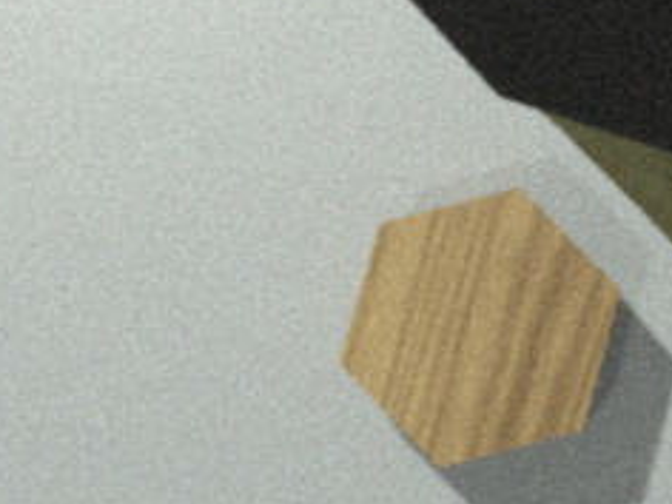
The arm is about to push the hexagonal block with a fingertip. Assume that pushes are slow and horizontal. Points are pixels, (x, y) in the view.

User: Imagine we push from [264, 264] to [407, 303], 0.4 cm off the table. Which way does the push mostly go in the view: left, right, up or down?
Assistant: right

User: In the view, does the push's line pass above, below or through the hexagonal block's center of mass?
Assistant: Through it

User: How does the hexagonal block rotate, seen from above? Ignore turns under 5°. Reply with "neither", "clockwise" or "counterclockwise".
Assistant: neither
